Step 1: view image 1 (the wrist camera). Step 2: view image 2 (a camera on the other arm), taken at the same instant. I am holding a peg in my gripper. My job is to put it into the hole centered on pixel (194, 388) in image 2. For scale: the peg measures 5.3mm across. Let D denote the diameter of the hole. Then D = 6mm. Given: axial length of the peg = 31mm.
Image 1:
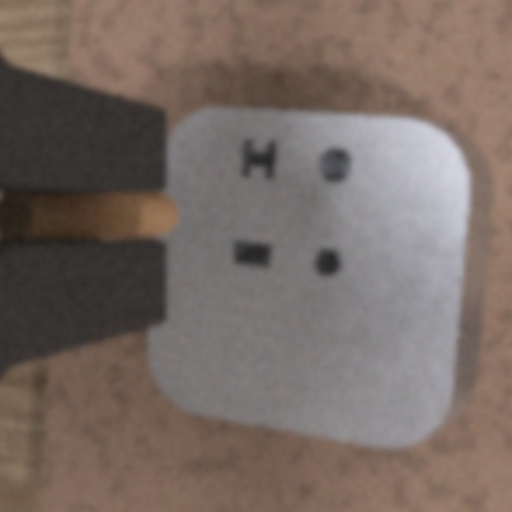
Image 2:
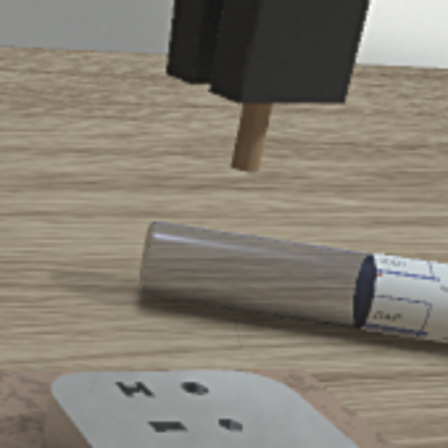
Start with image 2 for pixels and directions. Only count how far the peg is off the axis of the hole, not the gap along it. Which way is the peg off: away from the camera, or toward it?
toward
